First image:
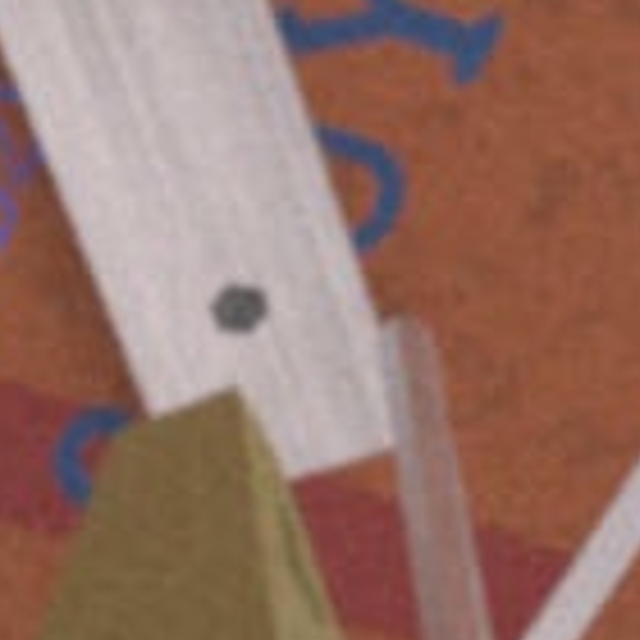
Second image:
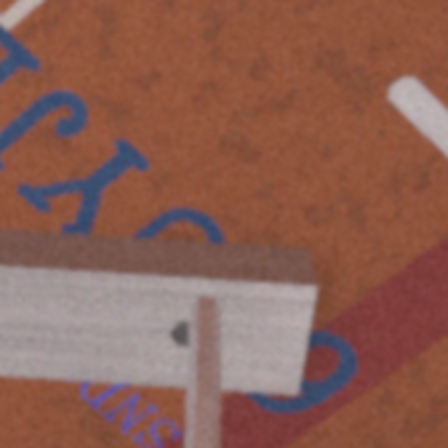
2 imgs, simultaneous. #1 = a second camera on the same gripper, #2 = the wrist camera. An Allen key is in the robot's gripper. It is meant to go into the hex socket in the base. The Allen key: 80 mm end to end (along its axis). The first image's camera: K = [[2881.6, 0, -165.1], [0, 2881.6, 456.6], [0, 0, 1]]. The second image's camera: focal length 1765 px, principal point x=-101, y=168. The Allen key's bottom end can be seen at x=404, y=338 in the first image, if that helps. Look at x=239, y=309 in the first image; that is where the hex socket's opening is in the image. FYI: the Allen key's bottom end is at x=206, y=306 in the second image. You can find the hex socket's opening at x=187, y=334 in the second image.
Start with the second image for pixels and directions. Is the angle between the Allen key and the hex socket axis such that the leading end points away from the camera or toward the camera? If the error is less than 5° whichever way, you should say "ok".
ok

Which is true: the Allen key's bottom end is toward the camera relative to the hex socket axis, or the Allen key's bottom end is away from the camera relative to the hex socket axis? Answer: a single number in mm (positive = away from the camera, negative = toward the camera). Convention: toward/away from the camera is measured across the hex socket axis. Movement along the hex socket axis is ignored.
-9.7

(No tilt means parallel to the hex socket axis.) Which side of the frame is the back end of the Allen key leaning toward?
Left

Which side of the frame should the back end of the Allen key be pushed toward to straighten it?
Right

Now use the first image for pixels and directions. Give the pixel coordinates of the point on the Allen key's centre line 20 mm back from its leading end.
x=433, y=502

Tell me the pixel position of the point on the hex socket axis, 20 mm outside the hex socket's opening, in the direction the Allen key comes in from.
x=273, y=483

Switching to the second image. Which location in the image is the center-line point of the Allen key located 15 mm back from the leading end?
x=204, y=387

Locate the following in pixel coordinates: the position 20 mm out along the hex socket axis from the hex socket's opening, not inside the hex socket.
x=201, y=435

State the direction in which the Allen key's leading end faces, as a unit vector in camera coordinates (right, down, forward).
[0.16, -0.53, 0.84]

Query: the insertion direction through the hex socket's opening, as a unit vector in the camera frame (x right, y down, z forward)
[0.06, -0.50, 0.86]

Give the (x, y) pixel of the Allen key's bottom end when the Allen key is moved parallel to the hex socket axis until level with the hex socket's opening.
x=199, y=266

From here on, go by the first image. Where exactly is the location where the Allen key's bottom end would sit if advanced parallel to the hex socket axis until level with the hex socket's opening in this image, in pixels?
x=384, y=268

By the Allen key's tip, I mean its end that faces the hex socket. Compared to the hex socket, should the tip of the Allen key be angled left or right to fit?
Left.

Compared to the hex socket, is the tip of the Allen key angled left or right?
Right.

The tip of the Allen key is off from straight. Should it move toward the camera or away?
toward

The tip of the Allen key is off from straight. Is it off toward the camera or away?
away
